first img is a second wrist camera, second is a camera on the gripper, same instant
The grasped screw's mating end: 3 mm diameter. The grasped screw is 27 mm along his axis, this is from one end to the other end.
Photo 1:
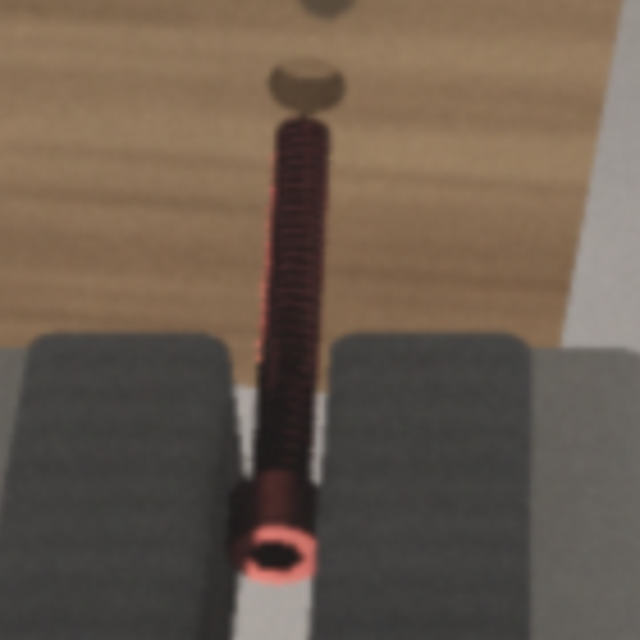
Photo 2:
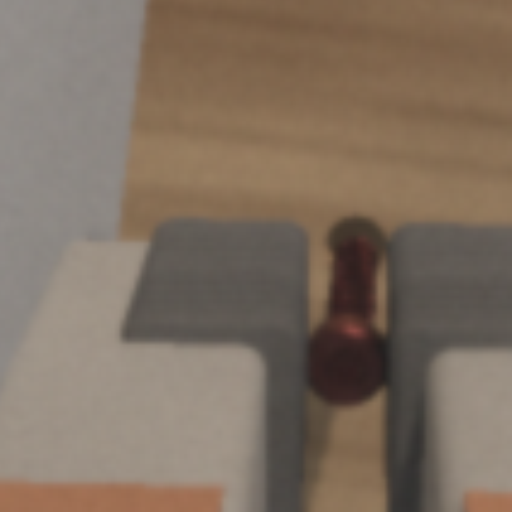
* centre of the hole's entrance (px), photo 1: (307, 85)
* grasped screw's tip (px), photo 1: (303, 133)
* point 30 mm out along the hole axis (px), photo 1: (271, 548)
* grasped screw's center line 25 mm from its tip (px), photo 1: (278, 523)
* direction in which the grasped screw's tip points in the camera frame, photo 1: [-0.02, -0.71, 0.71]
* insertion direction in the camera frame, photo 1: [-0.01, -0.71, 0.71]
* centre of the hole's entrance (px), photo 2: (356, 246)
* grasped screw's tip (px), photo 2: (355, 258)
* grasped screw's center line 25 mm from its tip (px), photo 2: (346, 360)
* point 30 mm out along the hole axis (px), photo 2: (350, 366)
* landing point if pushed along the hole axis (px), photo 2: (356, 246)
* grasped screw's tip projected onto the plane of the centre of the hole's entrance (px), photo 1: (307, 85)
